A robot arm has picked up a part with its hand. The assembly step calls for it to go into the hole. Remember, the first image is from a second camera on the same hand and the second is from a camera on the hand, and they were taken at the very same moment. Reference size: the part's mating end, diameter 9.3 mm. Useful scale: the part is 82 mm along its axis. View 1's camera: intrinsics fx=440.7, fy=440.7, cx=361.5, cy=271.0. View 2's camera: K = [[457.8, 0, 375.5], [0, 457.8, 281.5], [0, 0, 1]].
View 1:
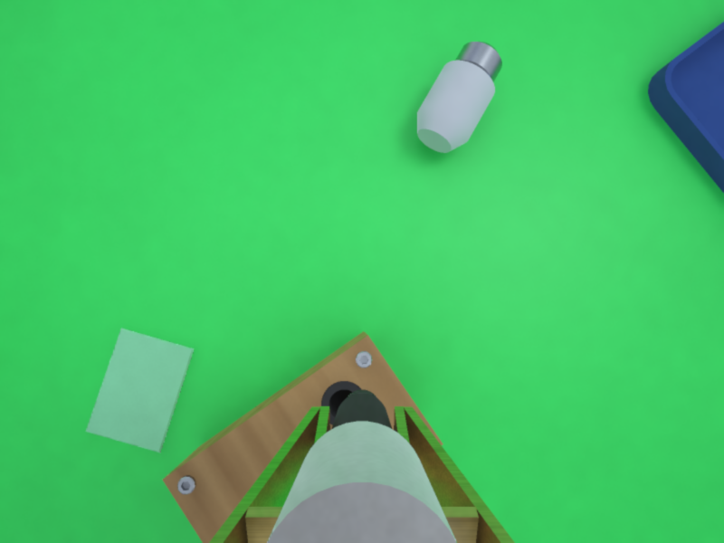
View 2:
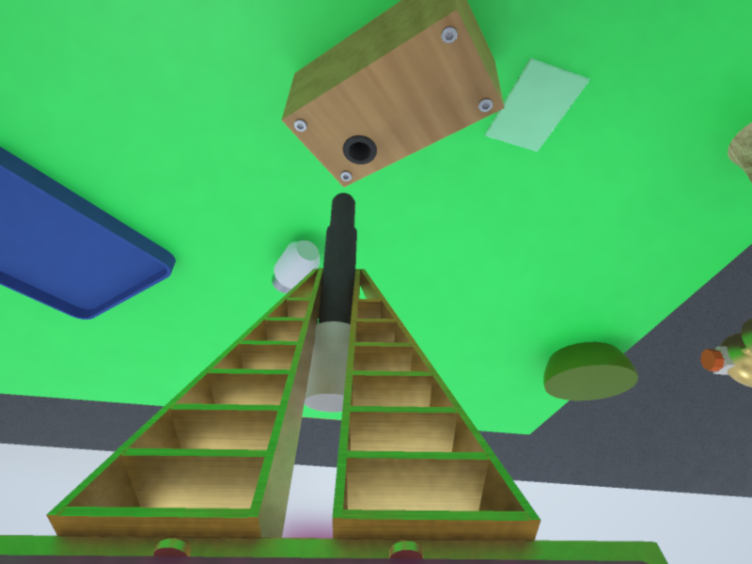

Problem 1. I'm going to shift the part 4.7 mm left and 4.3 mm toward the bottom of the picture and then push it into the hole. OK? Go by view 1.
No. Swing the part's back end 2° right and 2° toward the bottom of the picture, pivoting on its tip. Then make that move, and guide it straight in.
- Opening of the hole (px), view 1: (344, 404)
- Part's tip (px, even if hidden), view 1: (362, 407)
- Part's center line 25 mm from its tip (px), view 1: (362, 427)
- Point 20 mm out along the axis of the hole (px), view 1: (343, 420)
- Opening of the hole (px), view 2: (359, 151)
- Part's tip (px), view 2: (343, 199)
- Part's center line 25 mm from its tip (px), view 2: (340, 249)
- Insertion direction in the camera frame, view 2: [0.04, -0.81, 0.59]
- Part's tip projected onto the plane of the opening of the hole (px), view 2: (348, 159)
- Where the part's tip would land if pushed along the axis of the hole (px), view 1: (359, 390)
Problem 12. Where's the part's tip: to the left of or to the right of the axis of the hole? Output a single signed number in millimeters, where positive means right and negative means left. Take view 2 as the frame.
-4.2
